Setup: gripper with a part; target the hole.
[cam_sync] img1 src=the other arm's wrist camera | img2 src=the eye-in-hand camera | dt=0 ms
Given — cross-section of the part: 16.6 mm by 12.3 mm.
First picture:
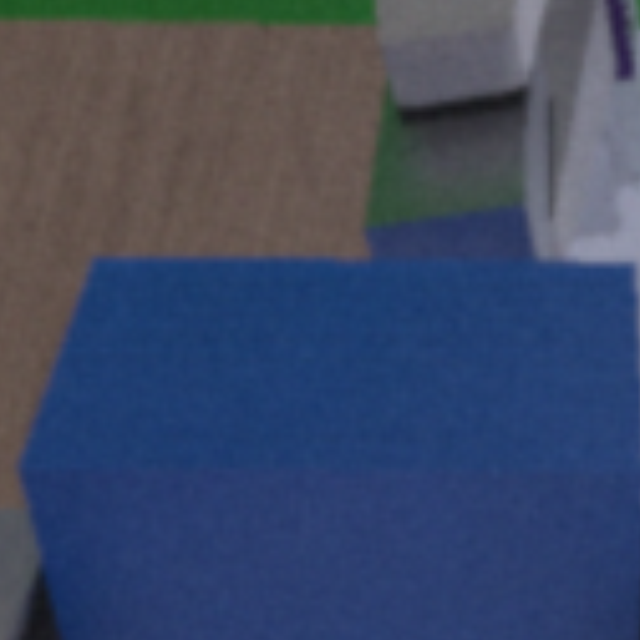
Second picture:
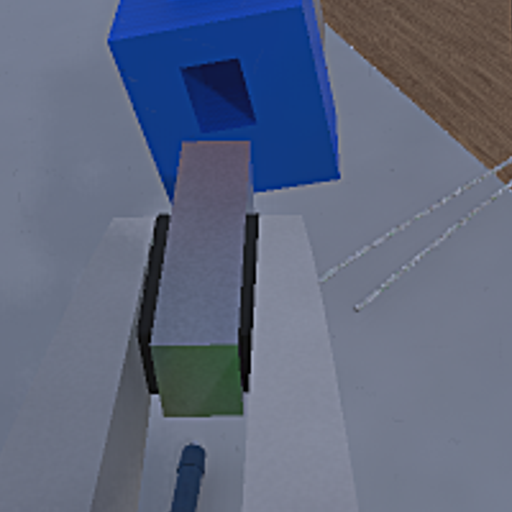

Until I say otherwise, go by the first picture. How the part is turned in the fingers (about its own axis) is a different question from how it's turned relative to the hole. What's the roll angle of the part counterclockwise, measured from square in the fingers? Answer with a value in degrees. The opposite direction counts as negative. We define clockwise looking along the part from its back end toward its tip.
0
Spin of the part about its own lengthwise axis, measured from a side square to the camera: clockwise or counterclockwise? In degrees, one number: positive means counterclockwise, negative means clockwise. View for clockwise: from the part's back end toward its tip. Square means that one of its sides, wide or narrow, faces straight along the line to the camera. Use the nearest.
-16
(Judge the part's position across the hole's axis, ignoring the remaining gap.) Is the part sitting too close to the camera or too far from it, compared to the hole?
Too close
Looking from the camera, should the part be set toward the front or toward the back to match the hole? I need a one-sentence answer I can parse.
It should be set toward the back.
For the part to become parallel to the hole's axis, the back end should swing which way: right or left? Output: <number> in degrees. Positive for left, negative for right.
0
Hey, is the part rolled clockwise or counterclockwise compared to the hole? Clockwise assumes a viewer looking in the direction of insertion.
Clockwise
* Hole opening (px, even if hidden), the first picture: (436, 459)
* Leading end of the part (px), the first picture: (457, 267)
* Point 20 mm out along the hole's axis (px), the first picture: (446, 333)
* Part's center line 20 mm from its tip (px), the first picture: (464, 169)
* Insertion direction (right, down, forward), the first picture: [0.02, 0.68, -0.73]
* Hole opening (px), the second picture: (219, 97)
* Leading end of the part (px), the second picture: (219, 177)
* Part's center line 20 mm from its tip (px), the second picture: (212, 249)
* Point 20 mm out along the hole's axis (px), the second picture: (213, 153)
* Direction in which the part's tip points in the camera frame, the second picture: [-0.01, -0.67, 0.75]
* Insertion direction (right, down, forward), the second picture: [-0.01, -0.67, 0.75]
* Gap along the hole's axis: 28.9 mm
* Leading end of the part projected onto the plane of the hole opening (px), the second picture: (228, 92)
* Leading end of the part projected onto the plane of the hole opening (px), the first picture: (443, 441)
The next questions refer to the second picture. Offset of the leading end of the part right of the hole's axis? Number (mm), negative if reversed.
1.7
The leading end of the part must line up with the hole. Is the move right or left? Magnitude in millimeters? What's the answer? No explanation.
1.7 mm left
